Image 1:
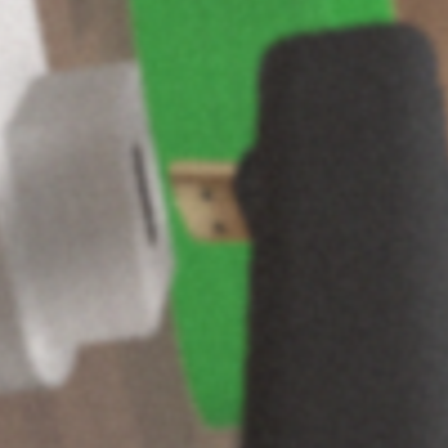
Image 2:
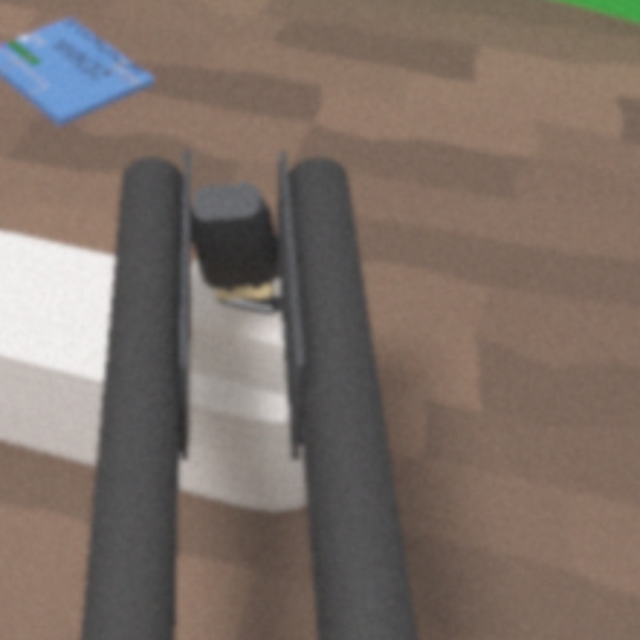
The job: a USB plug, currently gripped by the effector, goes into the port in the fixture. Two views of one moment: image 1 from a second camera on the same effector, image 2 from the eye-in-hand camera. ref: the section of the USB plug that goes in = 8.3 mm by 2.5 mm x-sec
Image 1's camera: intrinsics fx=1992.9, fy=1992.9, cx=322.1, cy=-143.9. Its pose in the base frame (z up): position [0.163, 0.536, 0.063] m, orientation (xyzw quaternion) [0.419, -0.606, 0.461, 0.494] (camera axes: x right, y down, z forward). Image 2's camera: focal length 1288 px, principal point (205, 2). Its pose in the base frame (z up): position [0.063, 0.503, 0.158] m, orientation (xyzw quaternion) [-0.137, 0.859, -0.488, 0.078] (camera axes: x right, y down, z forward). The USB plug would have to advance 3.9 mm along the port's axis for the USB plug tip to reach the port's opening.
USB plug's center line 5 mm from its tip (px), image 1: (235, 202)
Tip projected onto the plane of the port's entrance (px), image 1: (140, 206)
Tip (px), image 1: (184, 200)

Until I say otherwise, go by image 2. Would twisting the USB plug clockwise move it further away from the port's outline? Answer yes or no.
No
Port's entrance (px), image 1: (144, 194)
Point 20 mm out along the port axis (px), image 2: (251, 188)
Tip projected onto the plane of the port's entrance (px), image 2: (244, 311)
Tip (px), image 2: (245, 291)

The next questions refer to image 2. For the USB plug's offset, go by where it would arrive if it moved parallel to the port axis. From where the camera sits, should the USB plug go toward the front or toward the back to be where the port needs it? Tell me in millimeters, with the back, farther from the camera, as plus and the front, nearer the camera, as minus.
+2 mm

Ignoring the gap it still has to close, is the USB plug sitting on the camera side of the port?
Yes

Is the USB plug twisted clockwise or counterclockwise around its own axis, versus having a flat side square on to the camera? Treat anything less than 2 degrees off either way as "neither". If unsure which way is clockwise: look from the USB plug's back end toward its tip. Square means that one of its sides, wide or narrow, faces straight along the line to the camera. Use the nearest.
Clockwise

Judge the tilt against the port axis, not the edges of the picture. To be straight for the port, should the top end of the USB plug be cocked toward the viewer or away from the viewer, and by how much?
Away from the viewer, 21.2°
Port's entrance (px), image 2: (249, 299)

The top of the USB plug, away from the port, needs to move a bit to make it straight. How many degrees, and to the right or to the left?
5.9° to the right
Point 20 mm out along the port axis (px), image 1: (369, 164)
